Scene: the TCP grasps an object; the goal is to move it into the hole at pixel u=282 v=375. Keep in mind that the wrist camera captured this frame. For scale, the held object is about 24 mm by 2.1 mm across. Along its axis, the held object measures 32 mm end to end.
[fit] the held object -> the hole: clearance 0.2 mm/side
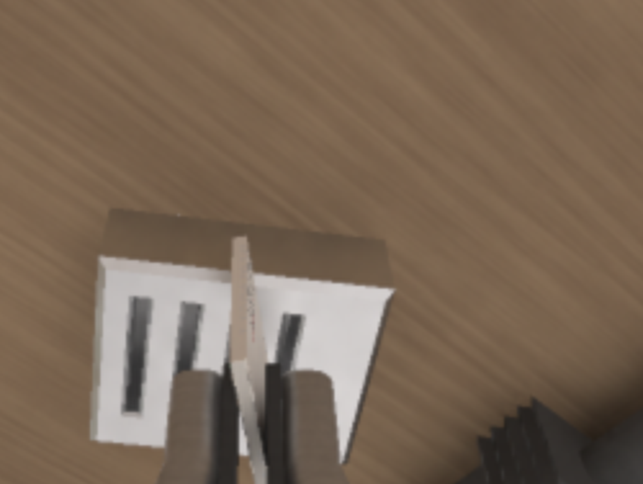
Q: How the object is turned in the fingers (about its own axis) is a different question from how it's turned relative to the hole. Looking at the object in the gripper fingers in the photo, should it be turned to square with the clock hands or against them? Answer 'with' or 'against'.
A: with

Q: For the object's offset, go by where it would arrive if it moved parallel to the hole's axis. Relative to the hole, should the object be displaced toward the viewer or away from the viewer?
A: Away from the viewer

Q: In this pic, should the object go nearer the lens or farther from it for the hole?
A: Farther

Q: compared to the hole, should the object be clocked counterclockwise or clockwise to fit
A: clockwise

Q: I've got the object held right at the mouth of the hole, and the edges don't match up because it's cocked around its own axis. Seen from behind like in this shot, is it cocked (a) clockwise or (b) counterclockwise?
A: b

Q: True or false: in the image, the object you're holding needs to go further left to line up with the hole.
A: False

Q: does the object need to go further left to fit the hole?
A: no

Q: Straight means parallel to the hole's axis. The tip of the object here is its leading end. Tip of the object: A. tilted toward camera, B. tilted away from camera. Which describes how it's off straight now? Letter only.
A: B

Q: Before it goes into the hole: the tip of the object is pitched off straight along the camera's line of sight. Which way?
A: Away from the lens
